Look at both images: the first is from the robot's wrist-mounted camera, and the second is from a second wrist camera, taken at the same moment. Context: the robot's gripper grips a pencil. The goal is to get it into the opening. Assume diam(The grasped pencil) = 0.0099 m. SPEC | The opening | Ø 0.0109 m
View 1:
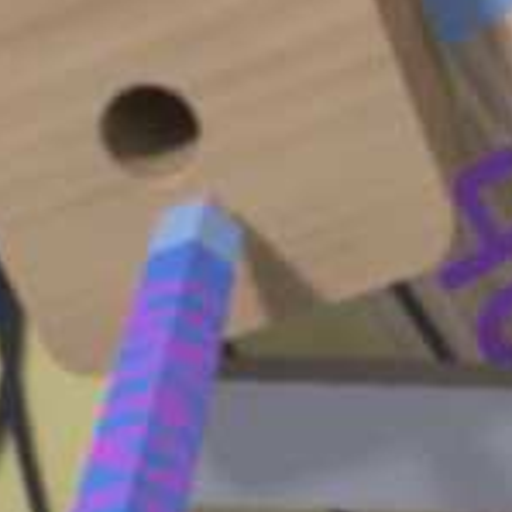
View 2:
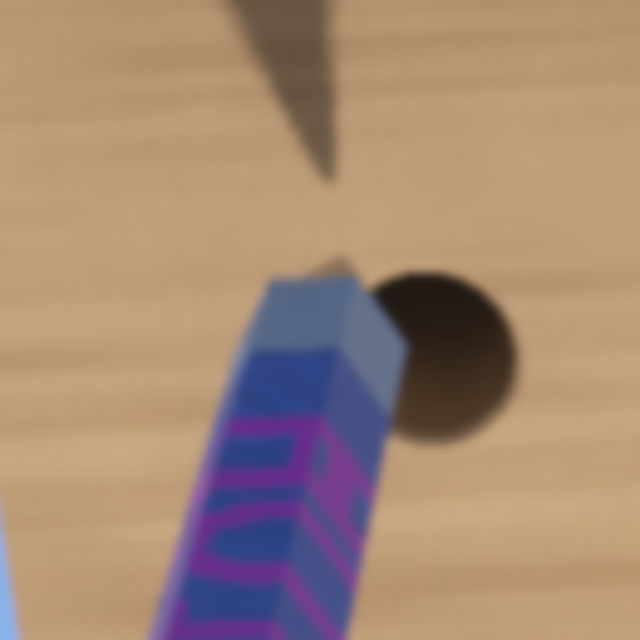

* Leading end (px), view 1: [210, 195]
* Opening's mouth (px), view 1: [151, 135]
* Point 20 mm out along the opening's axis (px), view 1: [129, 200]
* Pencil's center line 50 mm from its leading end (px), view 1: [161, 393]
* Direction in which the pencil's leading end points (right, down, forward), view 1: [0.01, -0.54, 0.84]
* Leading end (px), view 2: [341, 264]
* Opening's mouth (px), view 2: [428, 356]
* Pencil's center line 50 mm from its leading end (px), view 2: [252, 619]
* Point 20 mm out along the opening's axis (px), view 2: [403, 485]
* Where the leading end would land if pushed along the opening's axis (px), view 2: [347, 243]
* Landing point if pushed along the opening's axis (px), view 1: [213, 183]

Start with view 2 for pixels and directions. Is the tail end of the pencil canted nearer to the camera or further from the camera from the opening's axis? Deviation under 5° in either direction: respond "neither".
neither

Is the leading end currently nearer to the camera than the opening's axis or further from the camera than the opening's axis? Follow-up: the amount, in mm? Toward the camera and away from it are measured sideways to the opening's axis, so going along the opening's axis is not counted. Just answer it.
Nearer, 5.9 mm

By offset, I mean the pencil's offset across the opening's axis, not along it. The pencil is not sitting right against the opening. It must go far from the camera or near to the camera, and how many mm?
Far from the camera, by 5.9 mm.
